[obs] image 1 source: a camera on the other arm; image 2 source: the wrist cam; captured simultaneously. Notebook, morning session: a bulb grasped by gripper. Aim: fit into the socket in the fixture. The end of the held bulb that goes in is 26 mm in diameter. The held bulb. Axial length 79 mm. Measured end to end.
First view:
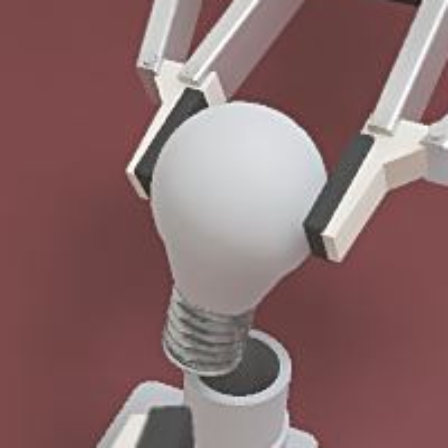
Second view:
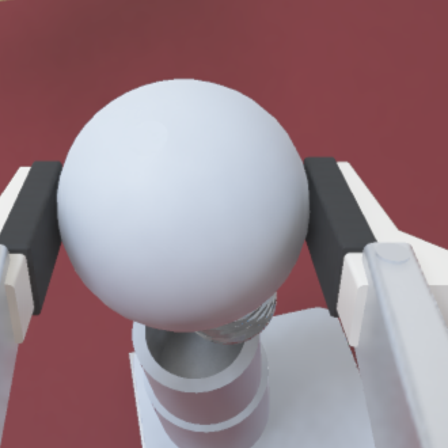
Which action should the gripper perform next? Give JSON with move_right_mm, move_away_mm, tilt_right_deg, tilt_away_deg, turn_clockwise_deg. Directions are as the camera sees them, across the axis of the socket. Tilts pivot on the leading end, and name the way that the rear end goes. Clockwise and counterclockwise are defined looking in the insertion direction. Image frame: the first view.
{"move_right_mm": 11.5, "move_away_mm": -0.2, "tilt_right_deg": -10, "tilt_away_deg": -4, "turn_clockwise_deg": 0}
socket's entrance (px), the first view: (237, 364)
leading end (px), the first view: (201, 350)
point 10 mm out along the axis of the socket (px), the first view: (239, 341)
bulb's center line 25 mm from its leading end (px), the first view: (217, 287)
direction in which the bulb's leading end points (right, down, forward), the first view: [-0.24, 0.66, 0.72]
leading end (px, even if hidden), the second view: (229, 299)
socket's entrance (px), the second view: (194, 329)
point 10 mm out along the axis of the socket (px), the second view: (190, 312)
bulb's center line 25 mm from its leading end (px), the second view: (211, 264)
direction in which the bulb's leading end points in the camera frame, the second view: [0.29, 0.47, 0.83]
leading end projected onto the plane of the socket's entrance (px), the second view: (230, 307)
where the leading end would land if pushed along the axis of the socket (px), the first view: (201, 362)
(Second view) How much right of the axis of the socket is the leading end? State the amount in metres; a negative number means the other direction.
0.0106
